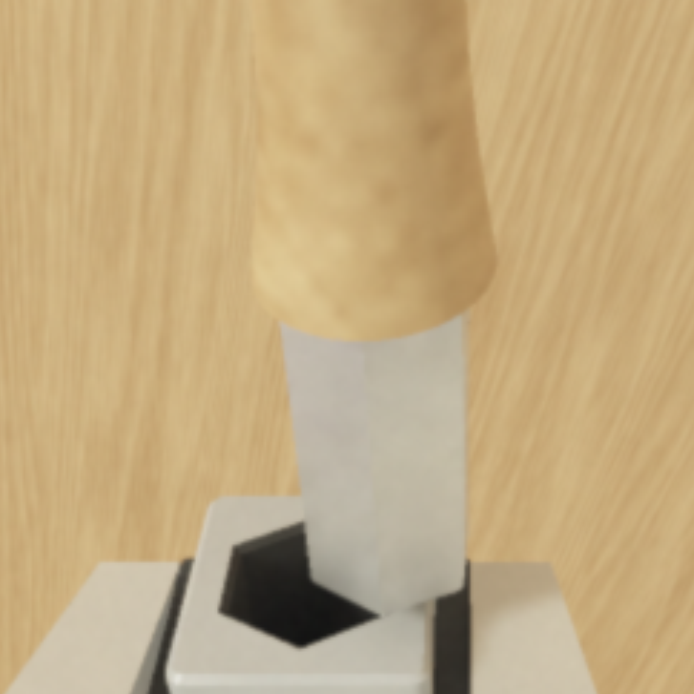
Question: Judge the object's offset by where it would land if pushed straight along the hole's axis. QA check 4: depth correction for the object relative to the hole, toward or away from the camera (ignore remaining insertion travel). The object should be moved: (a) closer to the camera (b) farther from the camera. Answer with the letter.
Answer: b
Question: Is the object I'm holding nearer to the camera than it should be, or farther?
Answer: It's nearer than it should be.
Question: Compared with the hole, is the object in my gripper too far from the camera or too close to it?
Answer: It's too close to the camera.
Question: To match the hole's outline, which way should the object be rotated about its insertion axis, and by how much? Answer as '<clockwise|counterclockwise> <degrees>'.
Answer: counterclockwise 4
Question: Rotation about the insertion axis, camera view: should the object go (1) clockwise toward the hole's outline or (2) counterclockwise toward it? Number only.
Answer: 2
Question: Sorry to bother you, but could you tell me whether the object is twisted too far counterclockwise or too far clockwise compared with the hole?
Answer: Clockwise
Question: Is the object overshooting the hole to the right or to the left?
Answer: right
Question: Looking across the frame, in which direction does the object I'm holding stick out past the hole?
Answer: To the right.
